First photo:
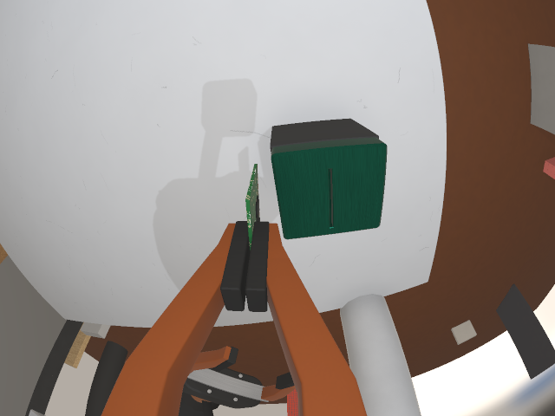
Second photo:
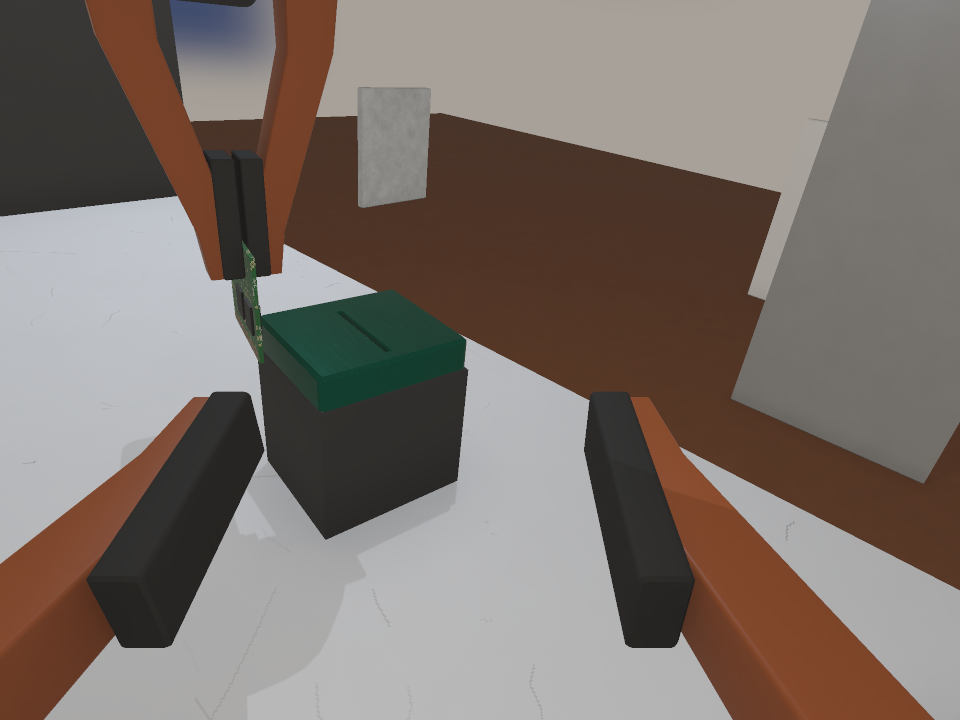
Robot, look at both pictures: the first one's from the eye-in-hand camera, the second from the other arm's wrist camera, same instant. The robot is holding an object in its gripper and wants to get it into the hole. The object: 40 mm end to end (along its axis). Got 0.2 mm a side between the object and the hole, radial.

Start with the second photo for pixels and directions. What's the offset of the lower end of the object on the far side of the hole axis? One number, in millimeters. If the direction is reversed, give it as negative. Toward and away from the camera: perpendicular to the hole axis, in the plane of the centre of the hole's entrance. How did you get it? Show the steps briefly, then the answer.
The second photo: leading end at [249, 339], hole at [362, 330]
The first photo: leading end at [257, 196], hole at [331, 200]
Let g be the gap along the axis, d the offset away from the second photo's camera, and s the offset to the right in the second photo
s ≈ -44.1 mm
In the second photo it looks -3.9 mm out along the axis: 0.89 g + 0.45 d + 0.04 s = -3.9
In the first photo it looks -18.2 mm out along the axis: 0.53 g - 0.64 d + 0.56 s = -18.2
Solving: g = 1.9 mm, d = -8.6 mm
=> -8.6

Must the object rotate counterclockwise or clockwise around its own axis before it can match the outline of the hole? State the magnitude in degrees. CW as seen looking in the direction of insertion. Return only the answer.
Counterclockwise, 8 degrees
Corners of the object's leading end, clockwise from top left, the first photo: [254, 163], [257, 163], [260, 224], [257, 224]
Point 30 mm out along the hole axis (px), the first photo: [342, 229]
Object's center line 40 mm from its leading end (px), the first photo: [250, 239]
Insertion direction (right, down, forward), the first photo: [0.00, -0.52, 0.85]
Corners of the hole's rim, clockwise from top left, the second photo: [337, 311], [341, 311], [390, 350], [385, 351]
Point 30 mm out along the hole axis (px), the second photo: [362, 262]
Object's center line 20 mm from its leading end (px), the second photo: [244, 291]
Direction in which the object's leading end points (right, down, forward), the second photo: [-0.10, 0.87, 0.48]
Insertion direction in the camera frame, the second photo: [-0.10, 0.87, 0.48]
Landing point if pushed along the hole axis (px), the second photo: [249, 343]
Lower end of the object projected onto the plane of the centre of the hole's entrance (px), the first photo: [257, 194]
